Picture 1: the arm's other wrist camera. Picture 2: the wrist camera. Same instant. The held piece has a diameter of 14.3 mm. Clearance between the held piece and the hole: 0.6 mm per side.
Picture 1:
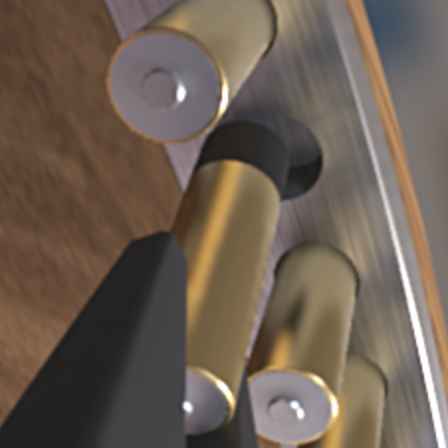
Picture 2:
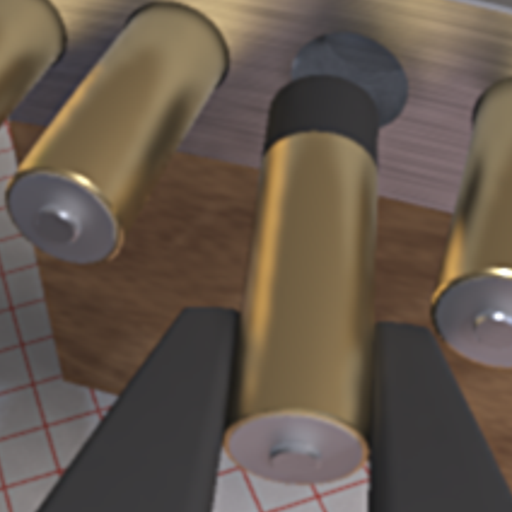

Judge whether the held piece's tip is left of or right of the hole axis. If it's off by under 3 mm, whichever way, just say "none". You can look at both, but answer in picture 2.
none

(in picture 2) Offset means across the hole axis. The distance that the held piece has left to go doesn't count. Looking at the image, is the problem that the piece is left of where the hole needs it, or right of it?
It's left of it.

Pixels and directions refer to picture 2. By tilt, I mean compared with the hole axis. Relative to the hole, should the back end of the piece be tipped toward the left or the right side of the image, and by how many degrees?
Toward the left side, 12 degrees

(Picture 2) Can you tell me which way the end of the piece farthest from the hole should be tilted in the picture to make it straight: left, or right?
Left

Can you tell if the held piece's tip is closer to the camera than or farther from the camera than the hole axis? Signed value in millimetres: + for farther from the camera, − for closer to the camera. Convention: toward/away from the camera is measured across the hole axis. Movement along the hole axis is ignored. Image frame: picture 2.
4.5

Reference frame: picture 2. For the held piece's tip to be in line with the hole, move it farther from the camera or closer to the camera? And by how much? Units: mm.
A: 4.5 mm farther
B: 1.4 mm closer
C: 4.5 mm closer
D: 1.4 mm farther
C
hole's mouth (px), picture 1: (276, 158)
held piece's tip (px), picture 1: (245, 156)
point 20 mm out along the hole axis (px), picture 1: (254, 211)
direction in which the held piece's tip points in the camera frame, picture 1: [0.23, -0.75, 0.62]
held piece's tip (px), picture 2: (323, 116)
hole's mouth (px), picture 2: (349, 83)
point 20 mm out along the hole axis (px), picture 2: (309, 178)
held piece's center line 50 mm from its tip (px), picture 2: (295, 452)
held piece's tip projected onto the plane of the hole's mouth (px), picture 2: (328, 104)
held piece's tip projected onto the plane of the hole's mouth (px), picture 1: (248, 150)

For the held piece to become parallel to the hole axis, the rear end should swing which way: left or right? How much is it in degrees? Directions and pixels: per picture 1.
left, 6°
